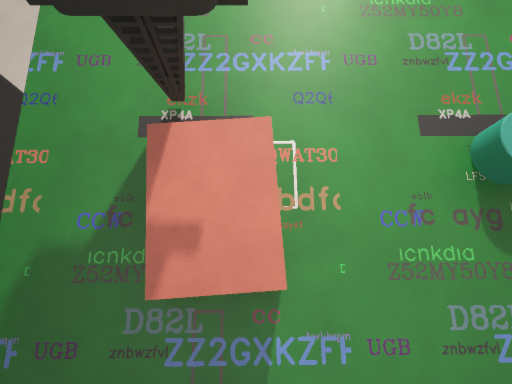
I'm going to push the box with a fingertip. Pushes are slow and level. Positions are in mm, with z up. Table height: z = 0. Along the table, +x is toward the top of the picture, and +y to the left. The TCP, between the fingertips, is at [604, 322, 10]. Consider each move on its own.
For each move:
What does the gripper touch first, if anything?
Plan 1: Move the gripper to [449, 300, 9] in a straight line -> The box
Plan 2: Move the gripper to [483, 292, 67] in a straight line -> The box
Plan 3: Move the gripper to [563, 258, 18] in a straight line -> The box
